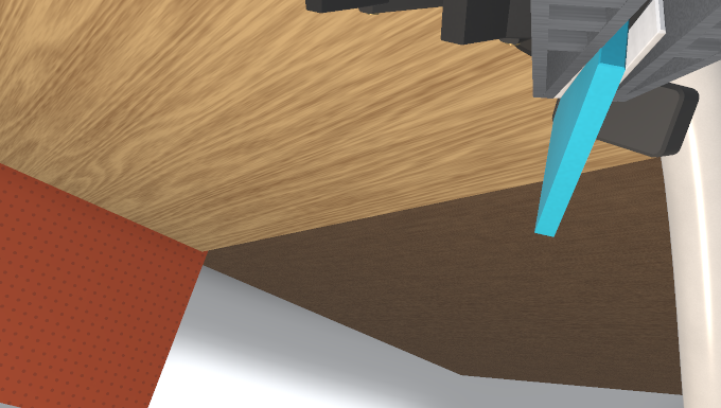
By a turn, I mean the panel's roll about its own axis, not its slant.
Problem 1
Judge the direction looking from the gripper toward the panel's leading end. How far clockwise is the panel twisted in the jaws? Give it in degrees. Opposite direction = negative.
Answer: 15
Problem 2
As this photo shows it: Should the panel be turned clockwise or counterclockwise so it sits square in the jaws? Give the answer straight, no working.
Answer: Counterclockwise
